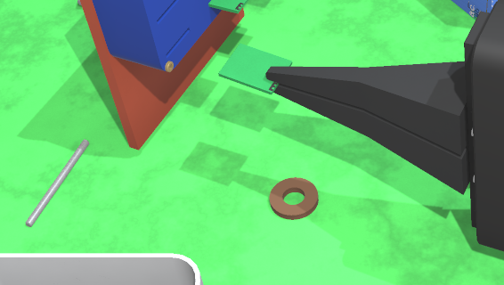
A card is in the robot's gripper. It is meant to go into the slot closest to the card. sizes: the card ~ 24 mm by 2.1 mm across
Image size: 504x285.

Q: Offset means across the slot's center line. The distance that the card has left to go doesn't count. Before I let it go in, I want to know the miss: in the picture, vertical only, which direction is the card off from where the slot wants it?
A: Down
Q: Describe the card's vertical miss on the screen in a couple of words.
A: Too far down
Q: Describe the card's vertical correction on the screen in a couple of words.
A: Move it up
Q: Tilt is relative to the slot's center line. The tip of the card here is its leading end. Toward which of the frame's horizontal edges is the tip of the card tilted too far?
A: Toward the top edge
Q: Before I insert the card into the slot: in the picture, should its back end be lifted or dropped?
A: Lifted
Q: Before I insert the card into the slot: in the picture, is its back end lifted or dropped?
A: Dropped
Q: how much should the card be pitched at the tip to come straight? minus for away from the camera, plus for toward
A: -4.1°
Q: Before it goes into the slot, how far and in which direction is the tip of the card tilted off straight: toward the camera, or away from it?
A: 4.1° toward the camera
